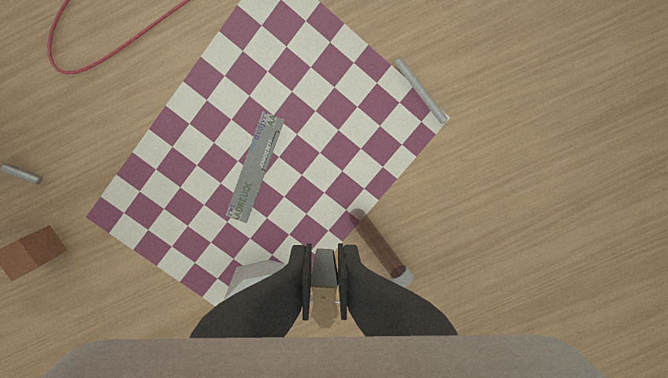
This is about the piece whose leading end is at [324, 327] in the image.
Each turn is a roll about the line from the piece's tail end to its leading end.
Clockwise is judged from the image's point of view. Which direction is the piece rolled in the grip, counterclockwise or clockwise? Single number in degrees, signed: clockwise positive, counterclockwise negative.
10
